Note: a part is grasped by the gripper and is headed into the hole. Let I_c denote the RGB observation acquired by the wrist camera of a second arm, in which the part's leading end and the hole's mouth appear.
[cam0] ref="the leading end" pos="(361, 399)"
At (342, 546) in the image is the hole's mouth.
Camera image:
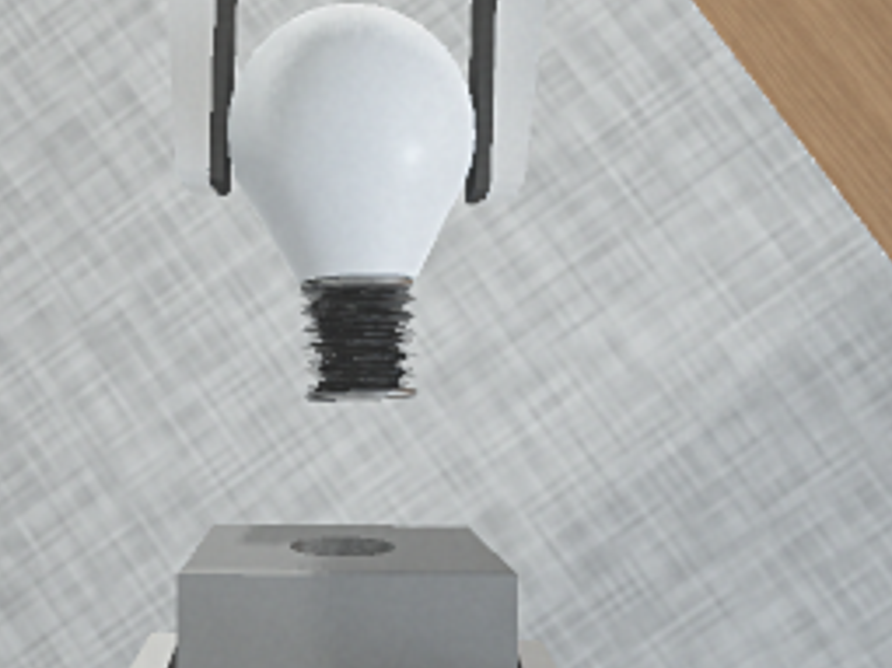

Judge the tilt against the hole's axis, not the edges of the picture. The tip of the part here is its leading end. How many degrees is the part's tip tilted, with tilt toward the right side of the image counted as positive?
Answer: 3°

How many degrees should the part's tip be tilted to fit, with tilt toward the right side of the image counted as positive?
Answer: -3°

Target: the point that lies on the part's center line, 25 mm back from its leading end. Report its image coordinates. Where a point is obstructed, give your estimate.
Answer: (354, 226)

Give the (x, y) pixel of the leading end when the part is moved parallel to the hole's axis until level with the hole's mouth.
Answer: (360, 570)

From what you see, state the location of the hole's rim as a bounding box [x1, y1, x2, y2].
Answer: [289, 536, 395, 556]

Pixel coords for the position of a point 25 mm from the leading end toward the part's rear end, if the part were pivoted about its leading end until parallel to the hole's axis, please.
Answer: (362, 225)

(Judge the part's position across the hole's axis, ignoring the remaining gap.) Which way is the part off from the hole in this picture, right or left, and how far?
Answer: Right, 2.8 mm

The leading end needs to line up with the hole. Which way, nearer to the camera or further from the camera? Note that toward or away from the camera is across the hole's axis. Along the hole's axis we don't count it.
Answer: Further

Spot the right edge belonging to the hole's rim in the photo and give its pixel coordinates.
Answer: (395, 546)

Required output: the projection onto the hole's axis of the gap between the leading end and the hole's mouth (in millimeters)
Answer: 24.6

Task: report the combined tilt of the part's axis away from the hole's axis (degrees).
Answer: 3
